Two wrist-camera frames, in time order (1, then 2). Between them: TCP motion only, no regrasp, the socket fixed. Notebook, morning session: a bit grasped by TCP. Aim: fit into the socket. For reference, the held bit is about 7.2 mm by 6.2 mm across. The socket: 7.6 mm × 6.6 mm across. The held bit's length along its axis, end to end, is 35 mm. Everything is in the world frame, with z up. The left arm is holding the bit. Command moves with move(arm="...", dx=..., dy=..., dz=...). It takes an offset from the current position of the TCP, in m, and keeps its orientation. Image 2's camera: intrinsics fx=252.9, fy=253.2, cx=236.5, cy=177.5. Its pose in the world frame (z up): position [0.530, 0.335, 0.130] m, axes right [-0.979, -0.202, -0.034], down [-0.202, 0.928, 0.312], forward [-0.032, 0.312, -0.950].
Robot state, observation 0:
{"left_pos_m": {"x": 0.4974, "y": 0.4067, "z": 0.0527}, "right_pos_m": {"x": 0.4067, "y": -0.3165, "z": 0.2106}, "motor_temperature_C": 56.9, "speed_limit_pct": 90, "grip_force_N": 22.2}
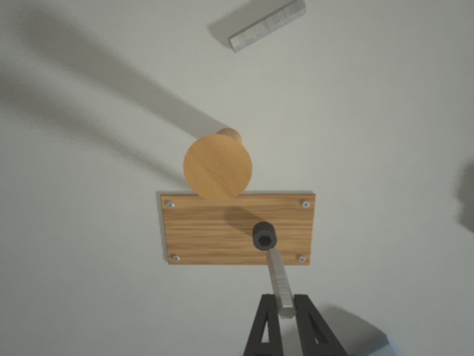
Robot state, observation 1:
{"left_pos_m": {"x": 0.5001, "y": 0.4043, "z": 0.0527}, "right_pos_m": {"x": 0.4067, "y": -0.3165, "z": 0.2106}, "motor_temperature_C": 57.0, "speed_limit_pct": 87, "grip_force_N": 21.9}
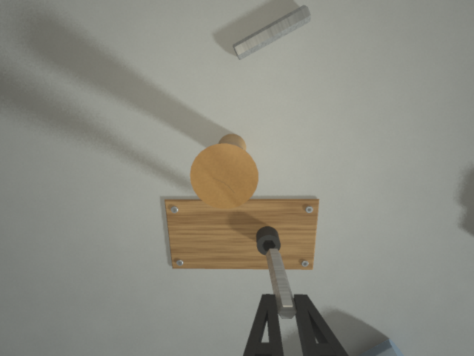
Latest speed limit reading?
87%
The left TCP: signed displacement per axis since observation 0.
{"x": 0.0027, "y": -0.0024, "z": 0.0000}
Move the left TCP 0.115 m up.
move(arm="left", dx=0.0000, dy=0.0000, dz=0.1150)
